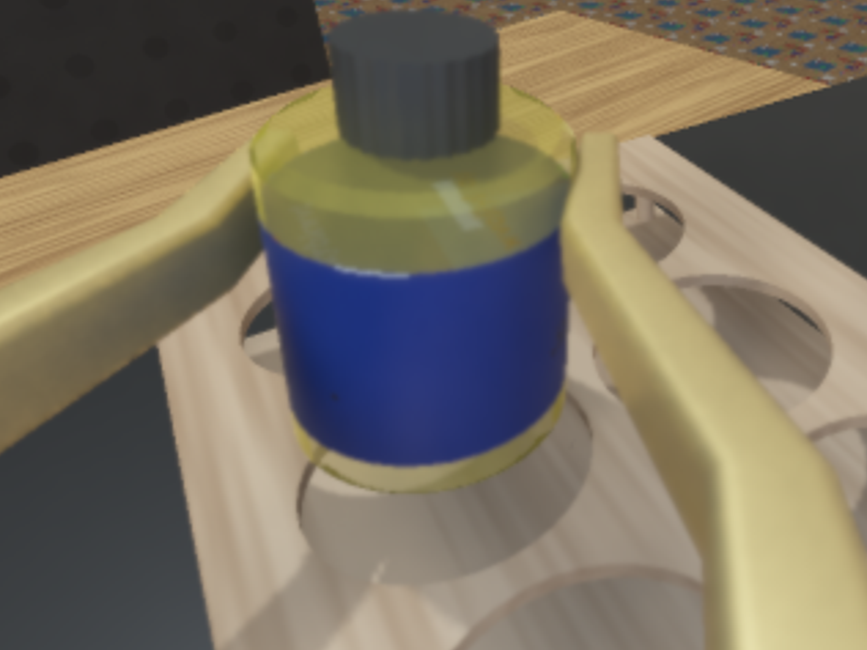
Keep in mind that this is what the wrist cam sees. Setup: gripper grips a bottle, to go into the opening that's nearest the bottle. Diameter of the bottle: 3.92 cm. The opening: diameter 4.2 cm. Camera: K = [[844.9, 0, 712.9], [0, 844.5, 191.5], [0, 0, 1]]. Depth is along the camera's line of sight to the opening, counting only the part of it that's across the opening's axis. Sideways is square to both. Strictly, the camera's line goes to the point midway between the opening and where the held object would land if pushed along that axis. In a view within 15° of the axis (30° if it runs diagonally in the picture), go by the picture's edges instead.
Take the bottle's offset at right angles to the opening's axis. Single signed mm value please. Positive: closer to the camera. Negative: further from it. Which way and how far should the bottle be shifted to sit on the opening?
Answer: 8.1

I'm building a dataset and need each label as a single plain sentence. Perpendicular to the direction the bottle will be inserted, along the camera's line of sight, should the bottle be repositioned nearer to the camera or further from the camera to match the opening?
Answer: It should be repositioned nearer to the camera.

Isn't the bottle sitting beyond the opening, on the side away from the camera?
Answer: Yes

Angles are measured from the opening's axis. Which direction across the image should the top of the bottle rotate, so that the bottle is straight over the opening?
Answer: Left
